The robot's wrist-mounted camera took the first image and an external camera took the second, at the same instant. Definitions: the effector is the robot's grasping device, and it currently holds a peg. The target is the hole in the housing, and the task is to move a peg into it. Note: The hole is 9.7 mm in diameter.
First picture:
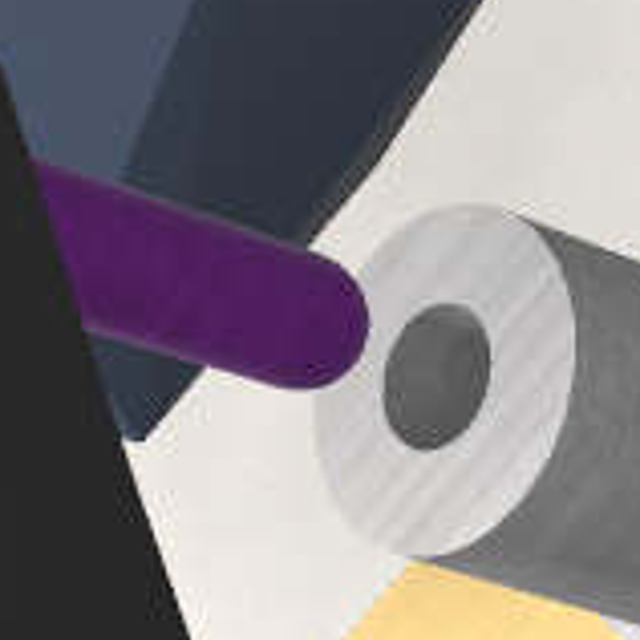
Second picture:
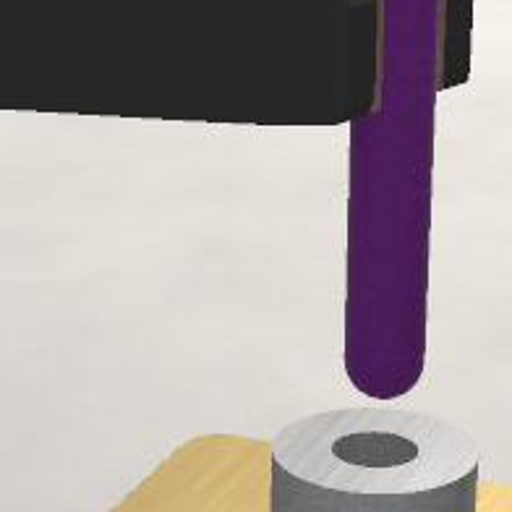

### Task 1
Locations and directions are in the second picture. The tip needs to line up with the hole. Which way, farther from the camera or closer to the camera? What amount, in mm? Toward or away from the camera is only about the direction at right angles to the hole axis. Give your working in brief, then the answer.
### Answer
The second picture: tip at (383, 395), hole at (375, 449)
The first picture: tip at (350, 337), hole at (435, 376)
Let g be the gap along the axis, d the offset away from the second picture's camera, and s the offset to the right in the second picture
s ≈ 0.6 mm
In the second picture it looks 5.9 mm out along the axis: 0.91 g + 0.41 d = 5.9
In the first picture it looks -0.6 mm across the axis (down is positive): 0.98 d - 0.19 s = -0.6
Solving: g = 6.7 mm, d = -0.5 mm
Answer: 0.5 mm farther
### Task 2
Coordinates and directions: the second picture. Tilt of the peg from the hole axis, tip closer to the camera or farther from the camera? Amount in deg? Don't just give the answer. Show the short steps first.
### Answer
Tip at (383, 395)
30 mm back along its center line: (392, 129)
If it were straight, that would be at (394, 130)
The difference has a component of 1.0 px farther from the camera
At about 2.86 px/mm, that's 1.0 / 2.86 = 0.3 mm
Its rear end leans asin(0.3 / 30) = 1° that way, so its tip points closer to the camera
Answer: 1° closer
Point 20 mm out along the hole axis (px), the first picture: (182, 290)
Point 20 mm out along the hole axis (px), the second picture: (381, 280)
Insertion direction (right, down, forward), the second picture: [0.00, 0.88, 0.47]
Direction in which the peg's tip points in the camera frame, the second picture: [0.01, 0.89, 0.46]
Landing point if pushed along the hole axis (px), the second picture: (380, 451)
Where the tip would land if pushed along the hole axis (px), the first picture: (432, 365)
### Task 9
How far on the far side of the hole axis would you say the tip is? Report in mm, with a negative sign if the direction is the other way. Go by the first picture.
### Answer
0.5
